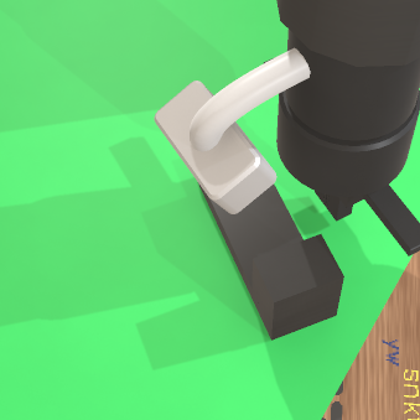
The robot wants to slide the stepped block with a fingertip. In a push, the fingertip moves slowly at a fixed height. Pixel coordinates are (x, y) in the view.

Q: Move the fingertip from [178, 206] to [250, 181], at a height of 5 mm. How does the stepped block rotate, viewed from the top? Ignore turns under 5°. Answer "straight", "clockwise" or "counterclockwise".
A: clockwise
